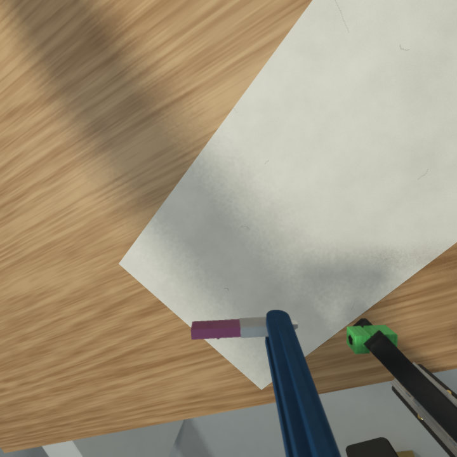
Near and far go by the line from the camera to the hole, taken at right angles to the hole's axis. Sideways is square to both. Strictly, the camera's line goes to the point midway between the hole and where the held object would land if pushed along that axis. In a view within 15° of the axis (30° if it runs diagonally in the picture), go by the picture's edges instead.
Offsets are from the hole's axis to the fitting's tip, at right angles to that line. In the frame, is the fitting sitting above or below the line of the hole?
Above

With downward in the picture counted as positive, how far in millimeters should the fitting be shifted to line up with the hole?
+9.1 mm

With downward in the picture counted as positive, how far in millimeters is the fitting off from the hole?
-9.1 mm
